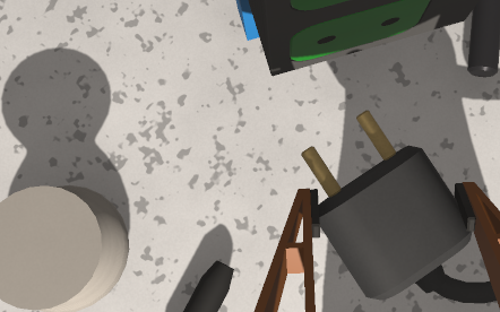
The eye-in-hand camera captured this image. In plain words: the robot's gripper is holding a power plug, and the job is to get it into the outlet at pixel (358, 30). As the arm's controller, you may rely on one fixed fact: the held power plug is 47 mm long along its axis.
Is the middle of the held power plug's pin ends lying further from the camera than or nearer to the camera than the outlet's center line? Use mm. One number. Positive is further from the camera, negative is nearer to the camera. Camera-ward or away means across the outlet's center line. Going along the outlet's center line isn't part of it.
+6.5
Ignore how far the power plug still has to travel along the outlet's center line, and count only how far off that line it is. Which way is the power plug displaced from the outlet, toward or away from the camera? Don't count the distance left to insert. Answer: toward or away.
away
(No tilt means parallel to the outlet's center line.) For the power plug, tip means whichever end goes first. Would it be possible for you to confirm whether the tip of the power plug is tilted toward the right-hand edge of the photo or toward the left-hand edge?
It is tilted toward the left-hand edge.
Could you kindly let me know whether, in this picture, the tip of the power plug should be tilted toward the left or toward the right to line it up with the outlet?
The tip should be tilted toward the right.
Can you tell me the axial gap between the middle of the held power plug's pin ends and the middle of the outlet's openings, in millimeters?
24.1
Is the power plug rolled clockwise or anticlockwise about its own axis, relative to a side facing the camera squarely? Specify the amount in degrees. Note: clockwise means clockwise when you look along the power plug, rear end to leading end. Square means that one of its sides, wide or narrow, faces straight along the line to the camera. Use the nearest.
7° clockwise
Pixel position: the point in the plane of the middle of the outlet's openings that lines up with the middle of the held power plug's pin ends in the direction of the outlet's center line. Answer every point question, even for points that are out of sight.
(309, 53)
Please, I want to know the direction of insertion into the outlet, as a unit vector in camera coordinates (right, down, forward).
[-0.30, -0.94, 0.17]
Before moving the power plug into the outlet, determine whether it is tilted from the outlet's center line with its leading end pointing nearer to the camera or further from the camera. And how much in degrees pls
8° nearer
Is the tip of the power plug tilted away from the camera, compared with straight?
No
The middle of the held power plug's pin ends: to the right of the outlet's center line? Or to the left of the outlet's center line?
Left
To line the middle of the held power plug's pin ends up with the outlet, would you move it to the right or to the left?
Right
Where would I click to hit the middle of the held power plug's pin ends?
(334, 131)
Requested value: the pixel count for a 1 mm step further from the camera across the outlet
1.0
